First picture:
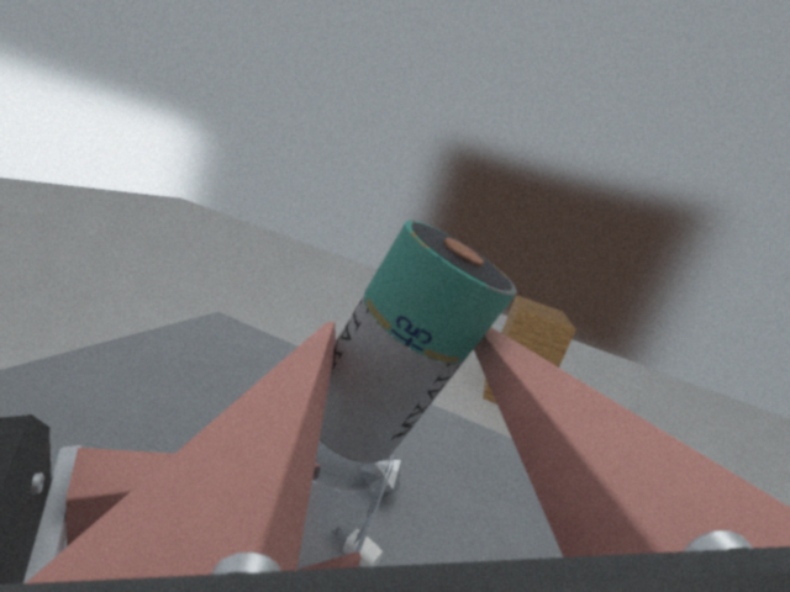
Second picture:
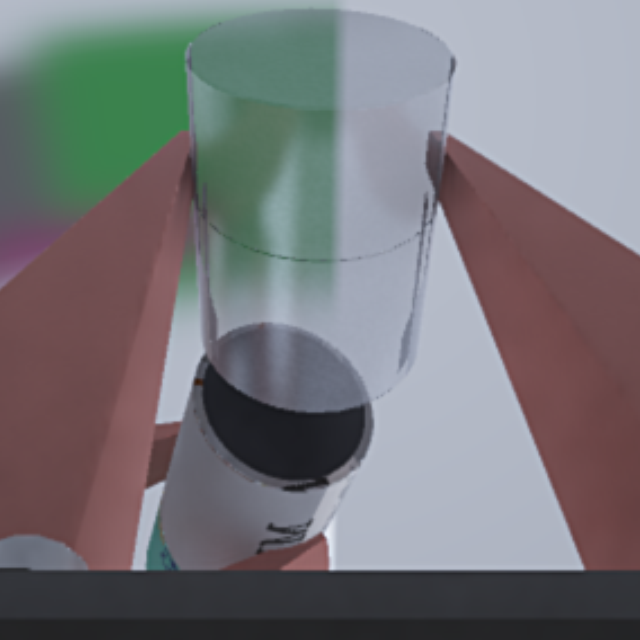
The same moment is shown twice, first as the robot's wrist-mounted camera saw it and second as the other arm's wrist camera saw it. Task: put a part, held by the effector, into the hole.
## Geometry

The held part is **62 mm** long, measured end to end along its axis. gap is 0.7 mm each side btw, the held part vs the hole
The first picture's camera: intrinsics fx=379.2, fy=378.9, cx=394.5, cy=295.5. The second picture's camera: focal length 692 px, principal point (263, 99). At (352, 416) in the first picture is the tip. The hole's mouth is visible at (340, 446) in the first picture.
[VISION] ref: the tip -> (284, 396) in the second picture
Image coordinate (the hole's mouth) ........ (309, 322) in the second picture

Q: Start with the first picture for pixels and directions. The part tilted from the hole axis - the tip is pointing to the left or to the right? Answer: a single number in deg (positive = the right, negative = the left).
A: -12
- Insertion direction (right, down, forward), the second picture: [0.00, -0.90, -0.43]
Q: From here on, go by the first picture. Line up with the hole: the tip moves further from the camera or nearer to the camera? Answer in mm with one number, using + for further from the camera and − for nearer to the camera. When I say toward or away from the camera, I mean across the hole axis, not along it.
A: 4.5
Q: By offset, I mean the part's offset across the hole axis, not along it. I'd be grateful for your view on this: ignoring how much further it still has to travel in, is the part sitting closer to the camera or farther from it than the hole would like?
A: closer
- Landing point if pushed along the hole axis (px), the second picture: (285, 332)
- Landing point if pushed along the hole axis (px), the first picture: (339, 455)
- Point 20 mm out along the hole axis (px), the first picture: (357, 395)
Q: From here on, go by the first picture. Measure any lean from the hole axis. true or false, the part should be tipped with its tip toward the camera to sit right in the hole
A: true
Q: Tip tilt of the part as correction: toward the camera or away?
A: As correction, the tip should be tilted 7° toward the camera.
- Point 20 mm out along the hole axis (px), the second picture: (306, 405)
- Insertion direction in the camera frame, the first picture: [-0.31, 0.91, 0.26]
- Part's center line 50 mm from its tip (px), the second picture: (229, 538)
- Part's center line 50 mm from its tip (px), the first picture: (438, 289)
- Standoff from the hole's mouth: 15.2 mm
